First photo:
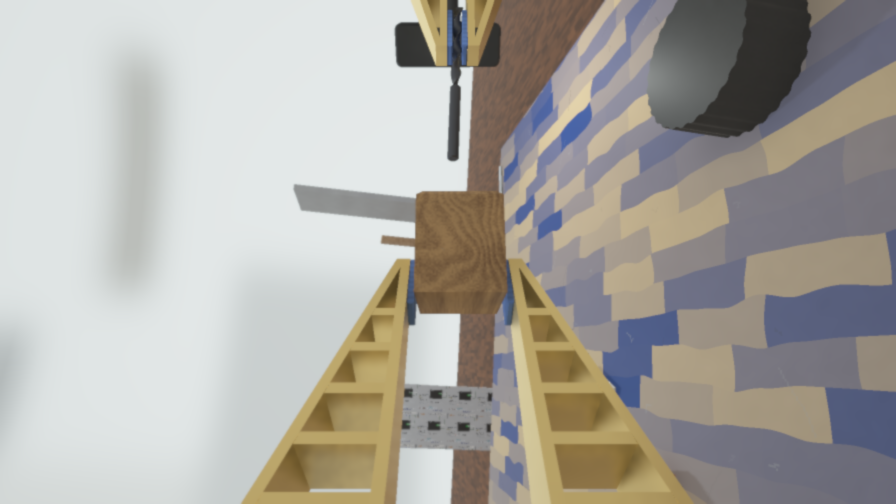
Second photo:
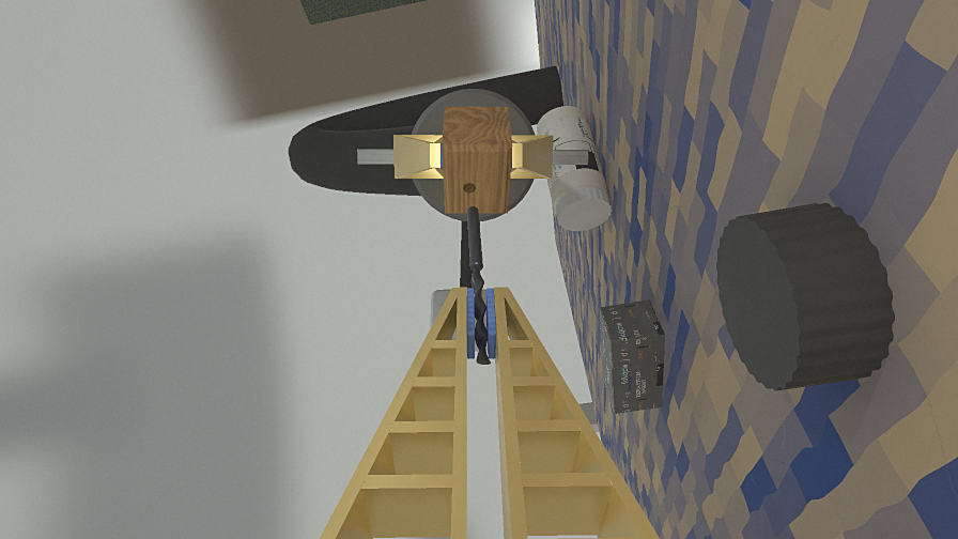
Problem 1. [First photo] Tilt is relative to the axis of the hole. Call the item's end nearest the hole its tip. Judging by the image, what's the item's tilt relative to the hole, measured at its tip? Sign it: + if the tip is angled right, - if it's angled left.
-2°
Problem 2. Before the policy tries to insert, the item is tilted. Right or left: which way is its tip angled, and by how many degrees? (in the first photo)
Left, 2 degrees
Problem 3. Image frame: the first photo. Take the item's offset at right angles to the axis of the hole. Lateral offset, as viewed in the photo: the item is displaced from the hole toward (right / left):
Right
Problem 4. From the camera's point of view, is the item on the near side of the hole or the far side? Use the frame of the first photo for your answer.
The far side.
